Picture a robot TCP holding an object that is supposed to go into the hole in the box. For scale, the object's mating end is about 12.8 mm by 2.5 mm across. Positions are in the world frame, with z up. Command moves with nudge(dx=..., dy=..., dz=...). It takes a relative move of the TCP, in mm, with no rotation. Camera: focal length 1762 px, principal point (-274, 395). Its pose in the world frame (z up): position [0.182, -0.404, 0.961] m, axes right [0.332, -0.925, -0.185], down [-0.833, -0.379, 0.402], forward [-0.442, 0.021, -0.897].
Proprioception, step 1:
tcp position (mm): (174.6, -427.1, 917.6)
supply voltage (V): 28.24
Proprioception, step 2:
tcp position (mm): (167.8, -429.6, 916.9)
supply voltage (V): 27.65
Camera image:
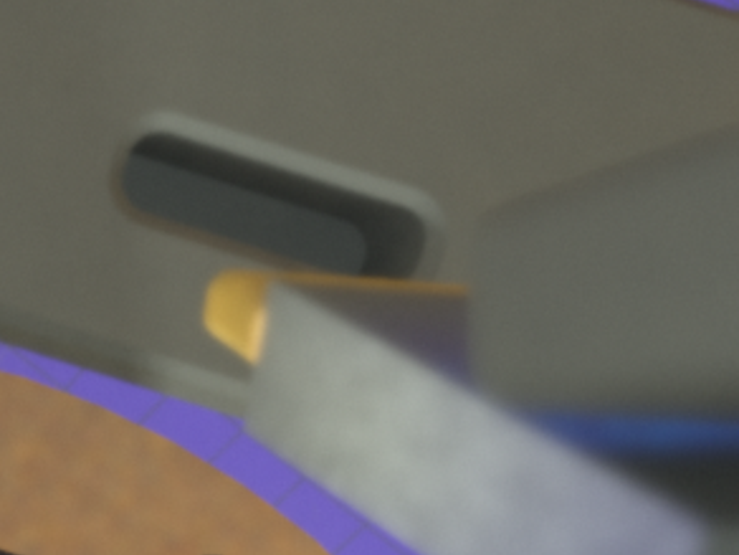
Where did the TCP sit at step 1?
(174.6, -427.1, 917.6)
